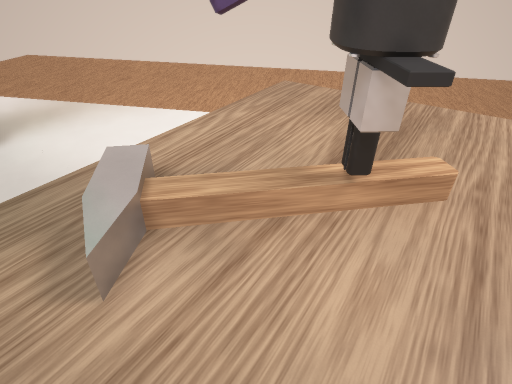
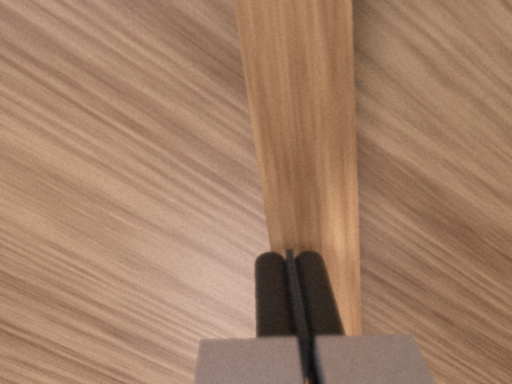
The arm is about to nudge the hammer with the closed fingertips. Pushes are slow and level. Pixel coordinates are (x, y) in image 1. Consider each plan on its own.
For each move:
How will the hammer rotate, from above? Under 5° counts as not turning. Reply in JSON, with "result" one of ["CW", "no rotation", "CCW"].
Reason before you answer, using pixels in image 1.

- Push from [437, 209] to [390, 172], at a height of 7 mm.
Center of mass: [143, 196]
Looking along the push, its line passes 184 mm right of the center of mass.
Pushing on the right turns it counterclockwise.
Answer: {"result": "CCW"}

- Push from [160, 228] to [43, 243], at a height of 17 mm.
Center of mass: [143, 196]
Looking along the push, its line passes 38 mm left of the center of mass.
Pushing on the left turns it clockwise.
Answer: {"result": "CW"}

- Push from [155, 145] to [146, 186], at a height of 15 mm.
Center of mass: [143, 196]
Looking along the push, its line passes 1 mm left of the center of mass.
That leaves almost no lever to turn it.
Answer: {"result": "no rotation"}
